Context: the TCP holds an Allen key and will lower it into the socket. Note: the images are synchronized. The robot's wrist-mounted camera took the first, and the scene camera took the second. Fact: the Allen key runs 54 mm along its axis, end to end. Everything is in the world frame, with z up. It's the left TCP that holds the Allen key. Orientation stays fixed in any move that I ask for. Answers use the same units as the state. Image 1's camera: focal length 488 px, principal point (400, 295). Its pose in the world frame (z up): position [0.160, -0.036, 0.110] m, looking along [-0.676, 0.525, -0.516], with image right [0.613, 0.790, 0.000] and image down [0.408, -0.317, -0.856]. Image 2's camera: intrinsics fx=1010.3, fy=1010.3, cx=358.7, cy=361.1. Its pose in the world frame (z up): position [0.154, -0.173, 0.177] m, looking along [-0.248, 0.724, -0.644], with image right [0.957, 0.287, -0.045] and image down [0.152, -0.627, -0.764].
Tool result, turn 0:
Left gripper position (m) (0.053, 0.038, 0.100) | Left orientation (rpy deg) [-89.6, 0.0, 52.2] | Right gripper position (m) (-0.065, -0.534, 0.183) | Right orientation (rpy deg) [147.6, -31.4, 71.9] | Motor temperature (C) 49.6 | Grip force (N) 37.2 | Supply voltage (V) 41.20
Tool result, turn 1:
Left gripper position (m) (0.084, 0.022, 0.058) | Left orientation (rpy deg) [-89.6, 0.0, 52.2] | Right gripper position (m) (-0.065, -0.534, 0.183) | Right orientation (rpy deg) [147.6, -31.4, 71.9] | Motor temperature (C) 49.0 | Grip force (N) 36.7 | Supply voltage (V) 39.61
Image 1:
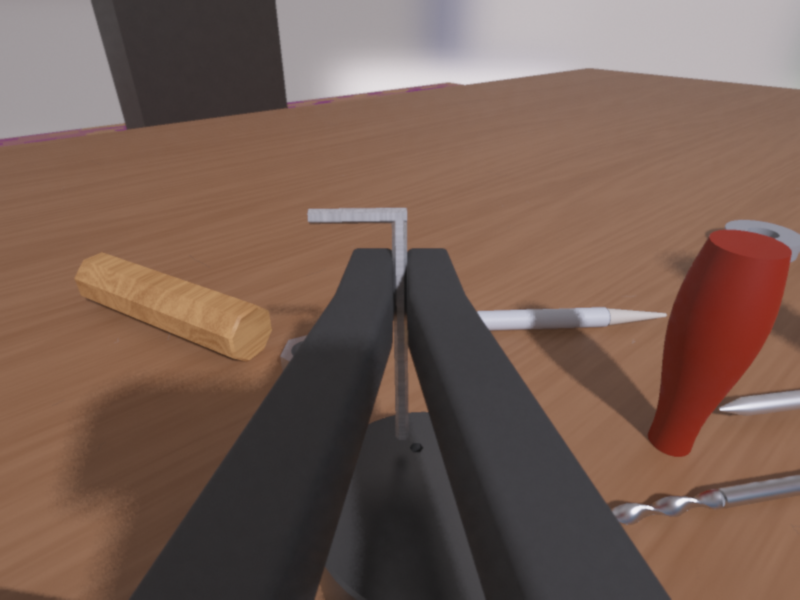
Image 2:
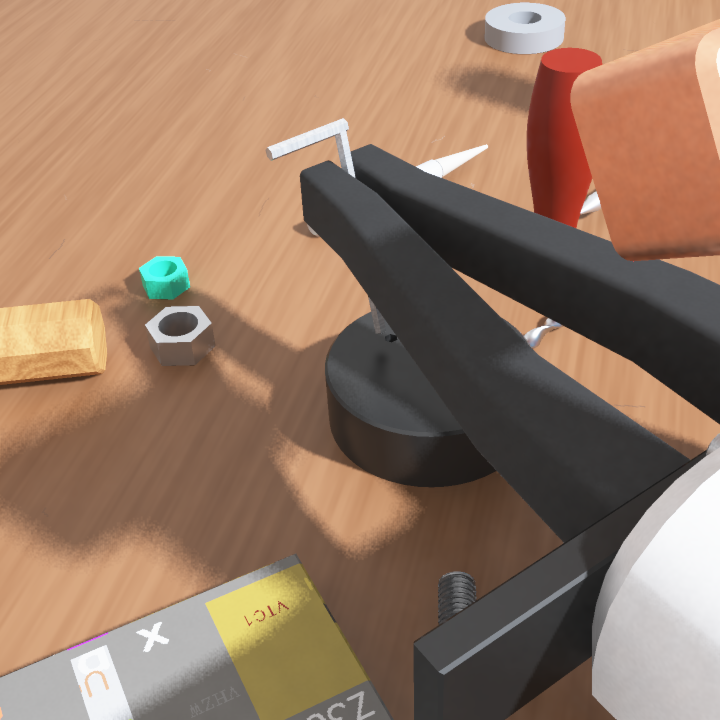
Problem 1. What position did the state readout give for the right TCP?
(-0.065, -0.534, 0.183)
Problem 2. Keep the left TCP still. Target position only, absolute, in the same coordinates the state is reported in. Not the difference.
(0.084, 0.022, 0.058)
